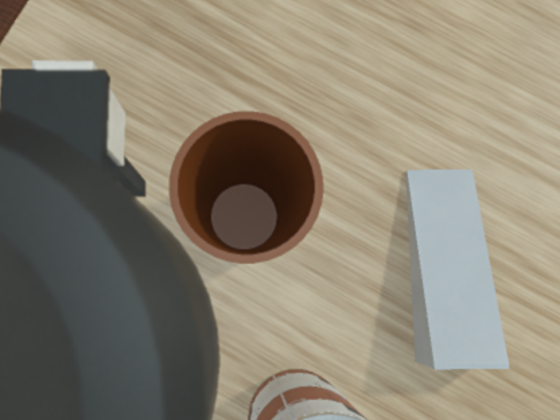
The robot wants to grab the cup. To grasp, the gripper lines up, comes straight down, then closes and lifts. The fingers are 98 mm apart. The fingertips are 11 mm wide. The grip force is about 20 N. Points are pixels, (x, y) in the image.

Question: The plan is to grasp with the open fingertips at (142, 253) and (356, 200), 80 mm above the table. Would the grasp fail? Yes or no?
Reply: No
